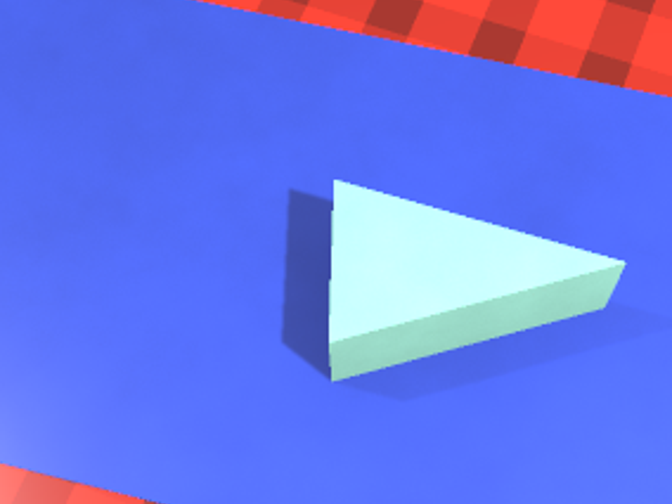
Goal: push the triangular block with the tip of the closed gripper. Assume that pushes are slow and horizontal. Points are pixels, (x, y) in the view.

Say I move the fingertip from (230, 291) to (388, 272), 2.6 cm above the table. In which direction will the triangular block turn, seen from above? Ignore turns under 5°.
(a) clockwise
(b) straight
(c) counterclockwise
b

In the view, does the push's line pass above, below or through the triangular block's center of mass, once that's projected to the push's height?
Through it

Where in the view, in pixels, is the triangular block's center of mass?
(426, 283)

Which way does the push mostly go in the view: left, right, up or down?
right
